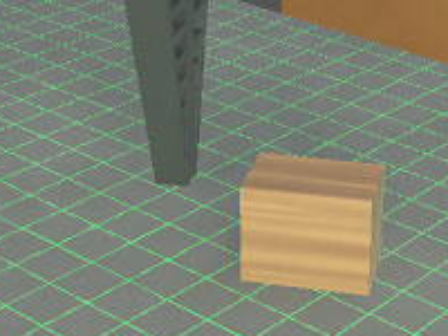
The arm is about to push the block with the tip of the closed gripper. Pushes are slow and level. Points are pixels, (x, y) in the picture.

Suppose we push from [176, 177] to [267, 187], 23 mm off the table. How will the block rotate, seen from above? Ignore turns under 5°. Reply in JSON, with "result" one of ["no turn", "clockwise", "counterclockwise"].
{"result": "no turn"}
